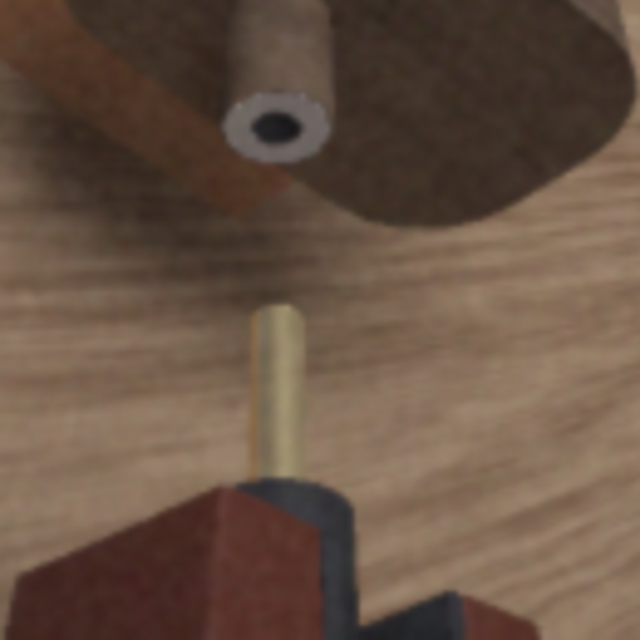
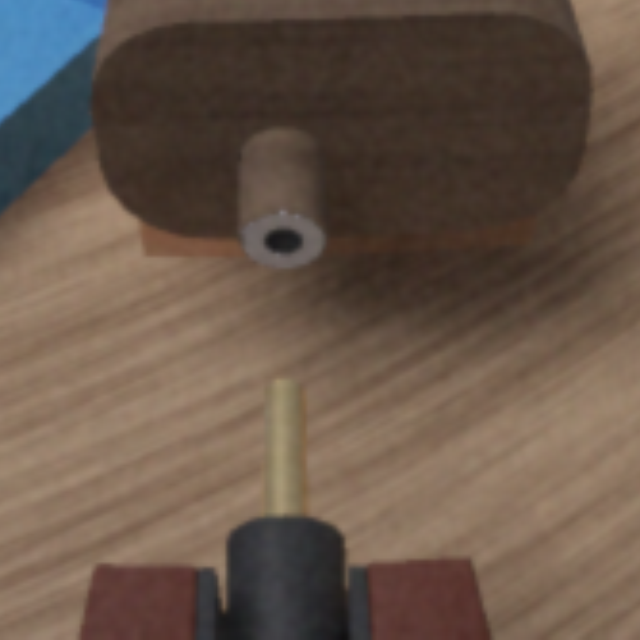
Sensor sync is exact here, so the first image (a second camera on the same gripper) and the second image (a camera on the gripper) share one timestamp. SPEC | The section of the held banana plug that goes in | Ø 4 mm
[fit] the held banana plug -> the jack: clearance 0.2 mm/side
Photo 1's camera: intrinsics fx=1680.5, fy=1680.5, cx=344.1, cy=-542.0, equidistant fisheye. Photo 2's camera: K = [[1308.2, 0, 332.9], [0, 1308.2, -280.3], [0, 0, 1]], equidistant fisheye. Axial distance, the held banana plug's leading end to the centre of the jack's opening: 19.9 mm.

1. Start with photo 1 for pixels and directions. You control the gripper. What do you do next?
It's lined up and straight, so push it straight in.
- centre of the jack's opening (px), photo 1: (276, 128)
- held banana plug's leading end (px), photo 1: (277, 314)
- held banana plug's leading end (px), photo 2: (284, 386)
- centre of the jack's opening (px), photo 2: (283, 241)
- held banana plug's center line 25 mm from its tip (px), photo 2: (286, 610)
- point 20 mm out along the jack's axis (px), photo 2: (284, 387)
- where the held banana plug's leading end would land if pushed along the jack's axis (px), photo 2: (283, 241)
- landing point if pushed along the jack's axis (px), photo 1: (276, 128)
